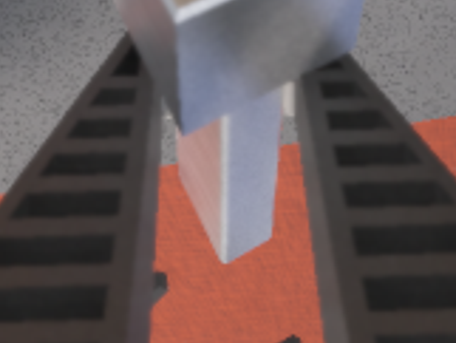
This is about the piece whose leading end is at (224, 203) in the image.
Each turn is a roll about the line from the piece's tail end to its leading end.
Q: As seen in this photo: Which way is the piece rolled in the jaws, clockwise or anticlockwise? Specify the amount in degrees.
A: 27° anticlockwise
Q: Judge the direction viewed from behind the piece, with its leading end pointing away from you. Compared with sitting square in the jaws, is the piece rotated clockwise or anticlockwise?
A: anticlockwise
